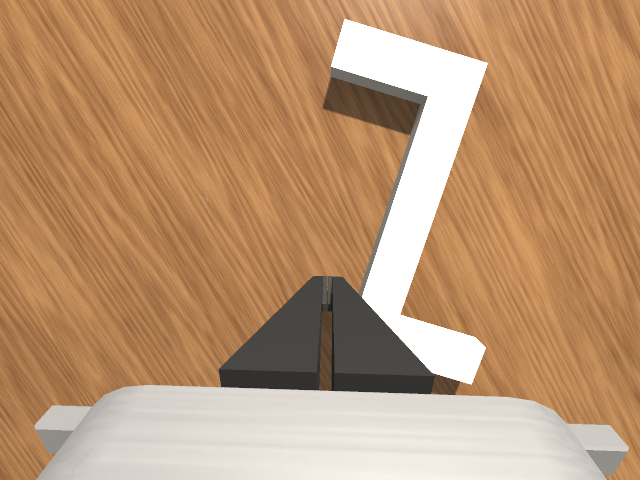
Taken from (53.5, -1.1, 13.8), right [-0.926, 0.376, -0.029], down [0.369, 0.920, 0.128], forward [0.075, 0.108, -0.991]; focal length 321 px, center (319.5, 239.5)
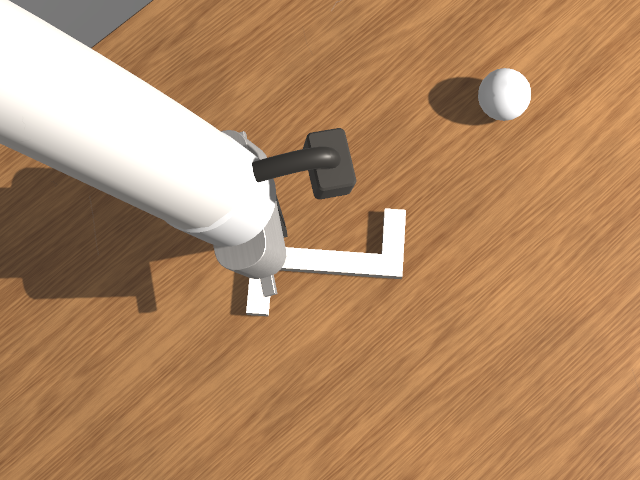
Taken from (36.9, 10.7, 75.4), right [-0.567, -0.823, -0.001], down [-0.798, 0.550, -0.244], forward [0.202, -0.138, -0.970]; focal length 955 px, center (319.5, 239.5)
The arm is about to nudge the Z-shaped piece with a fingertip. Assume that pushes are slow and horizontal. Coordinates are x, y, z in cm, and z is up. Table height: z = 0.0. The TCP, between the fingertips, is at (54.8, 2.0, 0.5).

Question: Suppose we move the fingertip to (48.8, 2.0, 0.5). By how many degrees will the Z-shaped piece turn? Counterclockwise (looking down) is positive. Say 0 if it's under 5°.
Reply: 33

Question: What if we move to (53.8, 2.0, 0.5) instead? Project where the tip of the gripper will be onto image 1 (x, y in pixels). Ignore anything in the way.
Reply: (349, 271)

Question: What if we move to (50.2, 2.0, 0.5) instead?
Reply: (432, 239)
